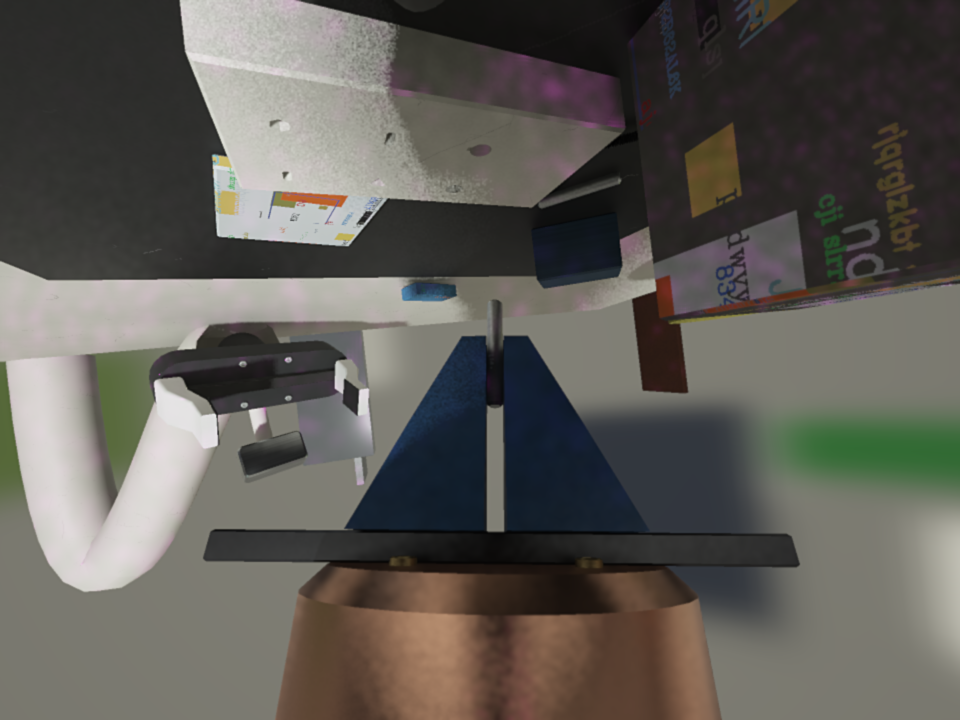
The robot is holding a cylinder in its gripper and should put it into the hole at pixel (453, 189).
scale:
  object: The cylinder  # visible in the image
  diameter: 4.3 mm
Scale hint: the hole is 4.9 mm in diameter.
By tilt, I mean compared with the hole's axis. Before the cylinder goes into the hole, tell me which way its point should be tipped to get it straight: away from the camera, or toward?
Toward
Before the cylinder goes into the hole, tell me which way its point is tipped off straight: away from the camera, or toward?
Away
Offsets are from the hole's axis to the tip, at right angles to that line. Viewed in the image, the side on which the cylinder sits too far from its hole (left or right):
Right
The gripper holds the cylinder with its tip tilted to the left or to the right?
The tip is tilted to the right.
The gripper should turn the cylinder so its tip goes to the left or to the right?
So the tip goes to the left.
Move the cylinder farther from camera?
No
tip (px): (494, 302)
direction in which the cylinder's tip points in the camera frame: [0.01, -0.91, 0.42]
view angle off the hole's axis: 65°
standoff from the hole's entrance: 33 mm
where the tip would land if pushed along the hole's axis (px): (481, 188)
